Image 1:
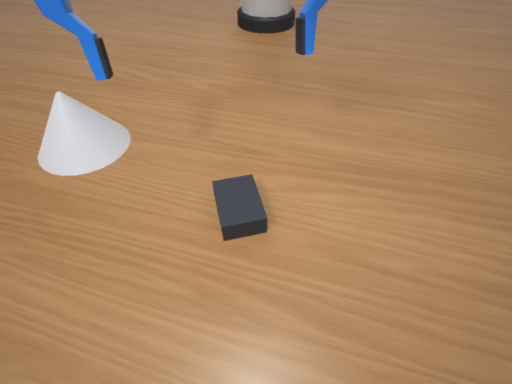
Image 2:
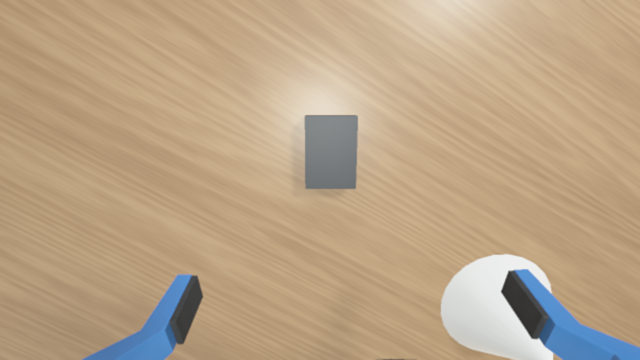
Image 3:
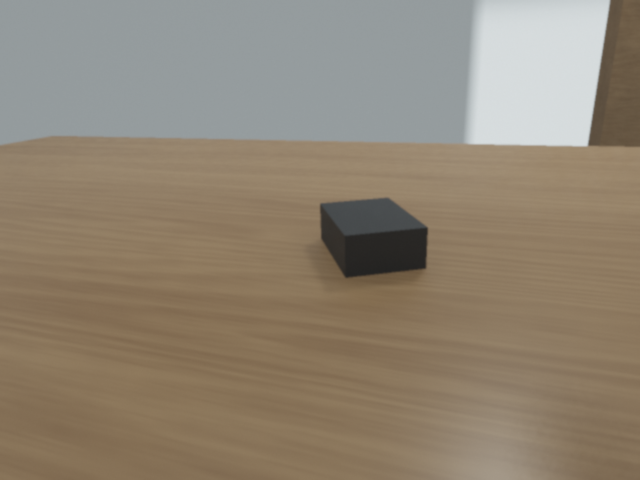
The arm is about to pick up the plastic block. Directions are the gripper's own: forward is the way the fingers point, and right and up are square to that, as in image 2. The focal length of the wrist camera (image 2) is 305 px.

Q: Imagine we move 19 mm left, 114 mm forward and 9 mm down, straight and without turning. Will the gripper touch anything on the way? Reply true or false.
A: true

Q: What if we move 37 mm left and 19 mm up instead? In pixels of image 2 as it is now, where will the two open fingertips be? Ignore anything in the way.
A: (75, 246) and (403, 240)

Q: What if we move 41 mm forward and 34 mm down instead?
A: (240, 271) and (444, 268)
